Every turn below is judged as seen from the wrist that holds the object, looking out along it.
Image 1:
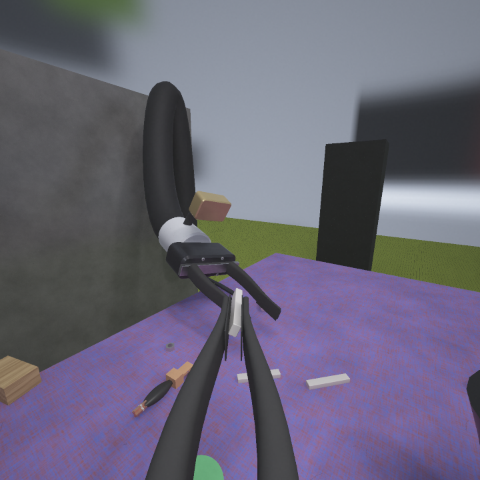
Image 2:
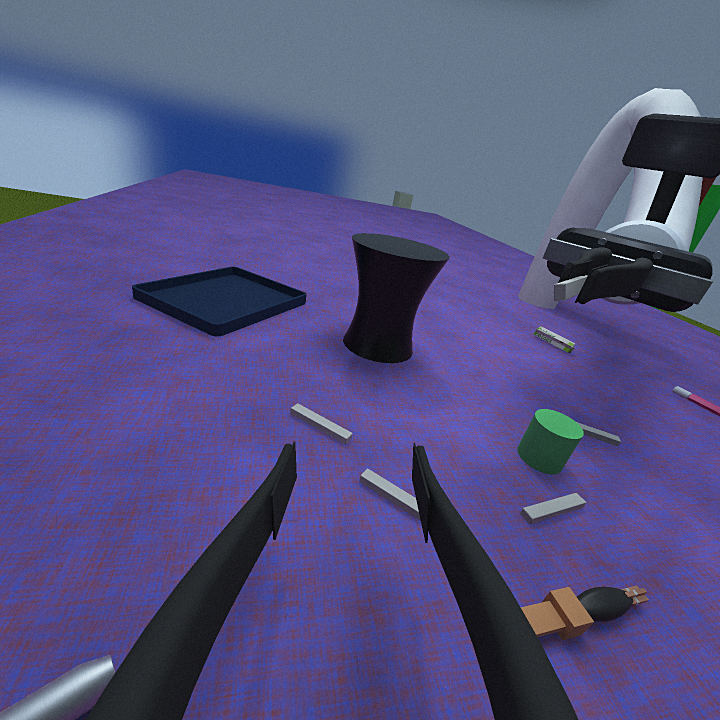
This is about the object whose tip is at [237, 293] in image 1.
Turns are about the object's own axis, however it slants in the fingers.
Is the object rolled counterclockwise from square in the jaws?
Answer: no
